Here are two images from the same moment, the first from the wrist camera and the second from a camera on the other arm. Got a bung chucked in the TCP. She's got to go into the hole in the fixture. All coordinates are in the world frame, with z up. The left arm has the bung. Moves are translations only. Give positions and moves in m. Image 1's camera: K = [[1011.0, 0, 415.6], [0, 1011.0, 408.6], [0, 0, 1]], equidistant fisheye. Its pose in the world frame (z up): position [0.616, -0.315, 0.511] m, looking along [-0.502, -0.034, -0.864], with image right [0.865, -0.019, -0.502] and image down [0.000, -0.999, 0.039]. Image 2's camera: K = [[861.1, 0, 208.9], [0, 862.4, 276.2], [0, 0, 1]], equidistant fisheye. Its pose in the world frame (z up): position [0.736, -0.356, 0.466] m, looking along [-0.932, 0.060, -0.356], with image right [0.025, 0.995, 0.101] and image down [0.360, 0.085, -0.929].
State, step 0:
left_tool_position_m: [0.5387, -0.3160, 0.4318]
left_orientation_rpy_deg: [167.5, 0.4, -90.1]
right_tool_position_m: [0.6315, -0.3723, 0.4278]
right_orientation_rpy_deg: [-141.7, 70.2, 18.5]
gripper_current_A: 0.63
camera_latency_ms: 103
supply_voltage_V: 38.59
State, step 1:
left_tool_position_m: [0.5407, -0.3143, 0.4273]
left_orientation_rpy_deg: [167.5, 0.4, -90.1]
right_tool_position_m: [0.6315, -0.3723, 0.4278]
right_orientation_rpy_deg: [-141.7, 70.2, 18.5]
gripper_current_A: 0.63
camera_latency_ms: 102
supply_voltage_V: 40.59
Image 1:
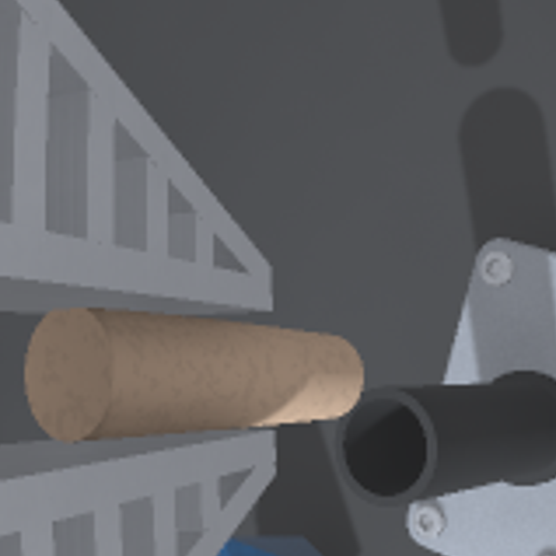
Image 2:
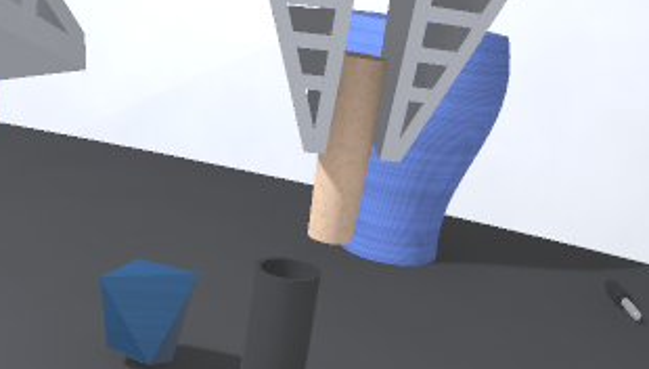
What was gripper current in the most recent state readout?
0.63 A
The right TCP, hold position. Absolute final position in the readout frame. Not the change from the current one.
[0.6315, -0.3723, 0.4278]
